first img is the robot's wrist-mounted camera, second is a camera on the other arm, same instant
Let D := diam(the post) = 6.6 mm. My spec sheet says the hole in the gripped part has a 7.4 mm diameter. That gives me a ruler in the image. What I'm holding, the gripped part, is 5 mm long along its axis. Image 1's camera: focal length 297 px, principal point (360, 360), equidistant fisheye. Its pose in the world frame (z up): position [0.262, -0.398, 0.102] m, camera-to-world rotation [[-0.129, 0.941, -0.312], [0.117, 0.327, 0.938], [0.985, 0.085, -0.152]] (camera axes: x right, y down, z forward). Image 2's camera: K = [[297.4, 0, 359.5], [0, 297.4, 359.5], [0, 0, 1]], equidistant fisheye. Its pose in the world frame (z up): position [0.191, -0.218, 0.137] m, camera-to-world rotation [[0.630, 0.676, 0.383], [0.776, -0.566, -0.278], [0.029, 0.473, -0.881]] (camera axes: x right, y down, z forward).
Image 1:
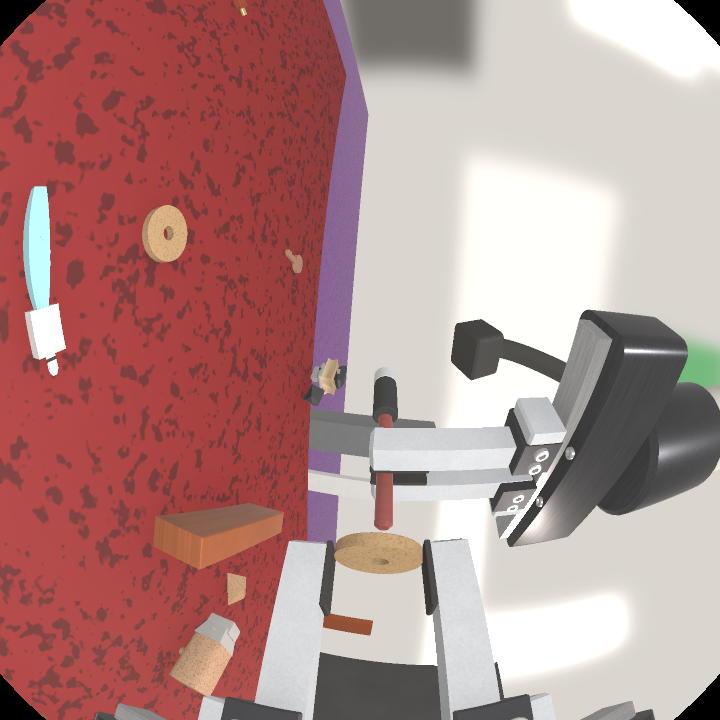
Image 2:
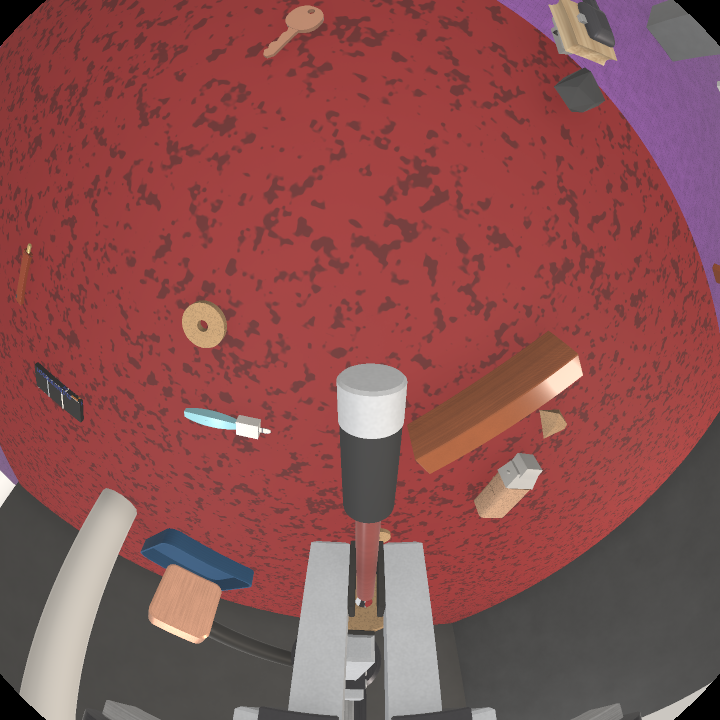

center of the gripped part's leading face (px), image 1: (379, 549)
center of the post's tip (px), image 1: (383, 528)
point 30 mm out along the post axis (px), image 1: (380, 609)
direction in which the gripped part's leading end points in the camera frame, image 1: [0.12, -0.53, 0.84]
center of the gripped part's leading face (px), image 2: (364, 599)
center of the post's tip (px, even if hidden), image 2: (365, 595)
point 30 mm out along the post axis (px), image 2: (364, 617)
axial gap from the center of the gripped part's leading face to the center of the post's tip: 8 mm
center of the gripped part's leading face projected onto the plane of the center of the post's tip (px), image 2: (364, 592)
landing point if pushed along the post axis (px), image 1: (379, 527)
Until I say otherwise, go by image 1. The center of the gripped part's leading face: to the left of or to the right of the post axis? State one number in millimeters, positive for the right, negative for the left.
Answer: -1
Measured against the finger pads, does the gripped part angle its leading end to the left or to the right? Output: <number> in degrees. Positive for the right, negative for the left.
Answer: 5
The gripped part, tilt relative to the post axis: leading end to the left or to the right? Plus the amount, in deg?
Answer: 3 degrees right
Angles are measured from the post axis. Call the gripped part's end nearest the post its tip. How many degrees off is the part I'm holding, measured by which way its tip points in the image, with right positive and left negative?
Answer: 3°
